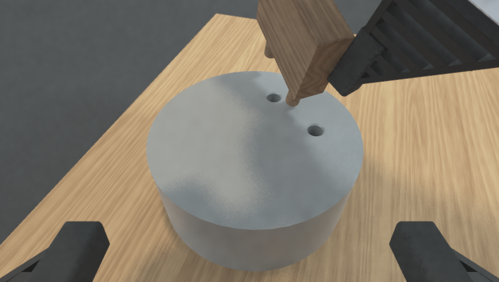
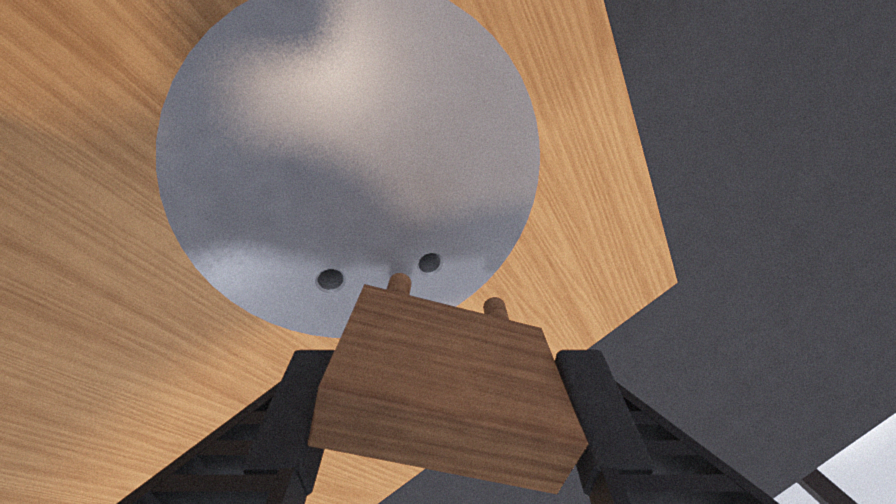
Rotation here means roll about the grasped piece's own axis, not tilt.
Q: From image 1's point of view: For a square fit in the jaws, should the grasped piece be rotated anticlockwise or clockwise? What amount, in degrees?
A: Anticlockwise, 16°
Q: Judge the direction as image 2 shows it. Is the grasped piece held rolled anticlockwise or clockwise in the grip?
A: Clockwise
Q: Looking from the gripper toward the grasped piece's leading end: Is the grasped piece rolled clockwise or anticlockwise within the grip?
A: Clockwise
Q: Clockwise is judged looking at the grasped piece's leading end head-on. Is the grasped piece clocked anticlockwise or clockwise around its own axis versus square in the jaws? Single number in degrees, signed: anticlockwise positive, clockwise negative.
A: 16
